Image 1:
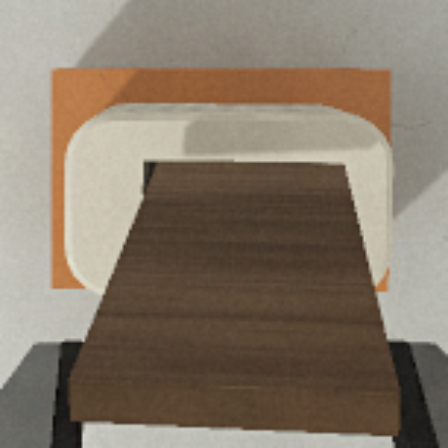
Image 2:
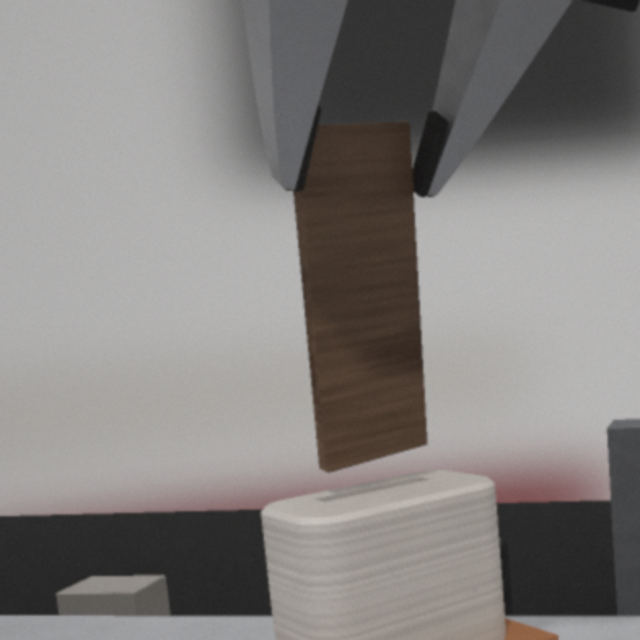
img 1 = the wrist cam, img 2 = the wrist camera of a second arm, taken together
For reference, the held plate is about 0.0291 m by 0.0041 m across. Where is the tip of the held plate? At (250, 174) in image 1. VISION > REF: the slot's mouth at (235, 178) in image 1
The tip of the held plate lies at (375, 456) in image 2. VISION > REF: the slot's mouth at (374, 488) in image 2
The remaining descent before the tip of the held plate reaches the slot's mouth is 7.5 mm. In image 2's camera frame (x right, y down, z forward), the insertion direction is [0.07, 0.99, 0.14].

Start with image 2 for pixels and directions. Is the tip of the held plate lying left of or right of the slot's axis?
Right
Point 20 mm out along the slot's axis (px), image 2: (366, 407)
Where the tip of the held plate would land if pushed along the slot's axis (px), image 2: (377, 486)
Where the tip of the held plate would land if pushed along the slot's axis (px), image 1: (247, 169)

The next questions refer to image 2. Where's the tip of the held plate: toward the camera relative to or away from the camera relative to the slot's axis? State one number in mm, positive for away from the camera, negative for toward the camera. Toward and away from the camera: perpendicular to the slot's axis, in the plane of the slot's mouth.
+2.3

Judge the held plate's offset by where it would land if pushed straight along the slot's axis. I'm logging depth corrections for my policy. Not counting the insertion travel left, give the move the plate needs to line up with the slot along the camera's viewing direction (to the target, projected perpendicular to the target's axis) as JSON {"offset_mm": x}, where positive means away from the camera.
{"offset_mm": -2.3}

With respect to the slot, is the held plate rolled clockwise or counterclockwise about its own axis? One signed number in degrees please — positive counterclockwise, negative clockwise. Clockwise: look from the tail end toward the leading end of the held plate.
0.0
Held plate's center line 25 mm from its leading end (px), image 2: (367, 357)
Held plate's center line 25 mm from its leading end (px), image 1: (246, 223)

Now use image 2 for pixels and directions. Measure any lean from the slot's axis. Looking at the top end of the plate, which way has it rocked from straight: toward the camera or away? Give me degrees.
Toward the camera, 10.5°

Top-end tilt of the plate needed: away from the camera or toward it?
The top end needs tilting 10.5° away from the camera.
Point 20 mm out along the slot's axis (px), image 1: (241, 193)

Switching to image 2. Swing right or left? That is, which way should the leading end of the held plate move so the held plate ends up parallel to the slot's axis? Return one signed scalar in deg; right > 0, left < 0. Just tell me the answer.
+1.0
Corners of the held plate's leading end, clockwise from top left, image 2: (319, 469), (418, 441), (427, 444), (328, 473)
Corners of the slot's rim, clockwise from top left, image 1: (142, 161), (328, 162), (328, 195), (142, 194)
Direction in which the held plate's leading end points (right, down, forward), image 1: [0.11, -0.21, 0.97]
